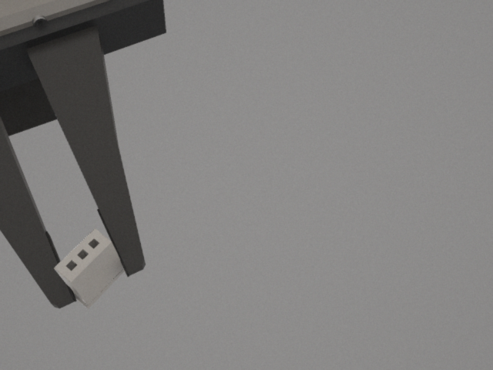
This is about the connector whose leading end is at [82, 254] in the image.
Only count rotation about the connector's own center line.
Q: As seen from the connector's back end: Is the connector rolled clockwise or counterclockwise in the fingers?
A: Clockwise
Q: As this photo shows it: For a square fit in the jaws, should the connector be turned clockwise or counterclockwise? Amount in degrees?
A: 23° clockwise
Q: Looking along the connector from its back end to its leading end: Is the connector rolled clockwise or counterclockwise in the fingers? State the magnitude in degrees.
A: 23° clockwise
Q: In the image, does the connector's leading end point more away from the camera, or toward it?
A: Toward
